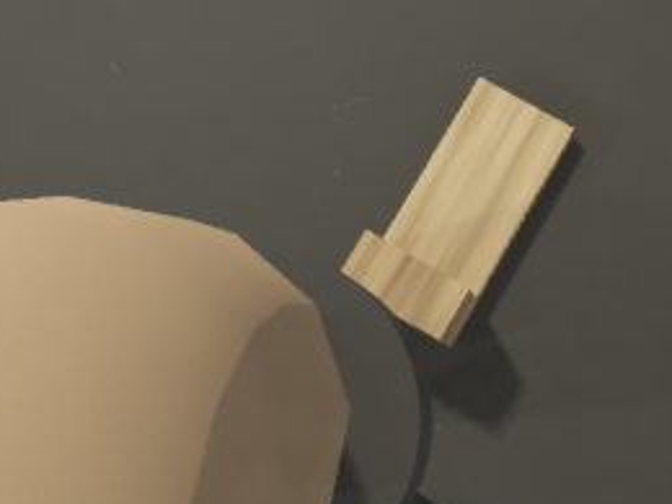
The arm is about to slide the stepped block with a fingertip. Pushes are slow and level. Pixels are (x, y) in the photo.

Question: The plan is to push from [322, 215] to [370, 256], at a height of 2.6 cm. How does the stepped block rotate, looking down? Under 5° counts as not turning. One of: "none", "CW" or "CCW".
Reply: CCW
